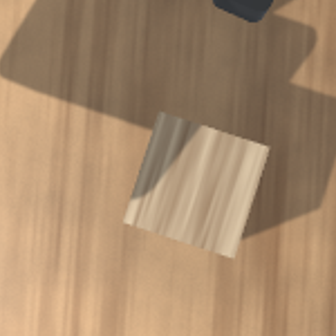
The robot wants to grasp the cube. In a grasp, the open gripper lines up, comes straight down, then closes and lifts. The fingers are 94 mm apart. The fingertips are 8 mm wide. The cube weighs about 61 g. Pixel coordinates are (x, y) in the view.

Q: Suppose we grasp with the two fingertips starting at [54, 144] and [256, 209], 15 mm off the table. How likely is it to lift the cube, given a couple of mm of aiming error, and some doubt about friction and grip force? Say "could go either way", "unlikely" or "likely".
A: likely
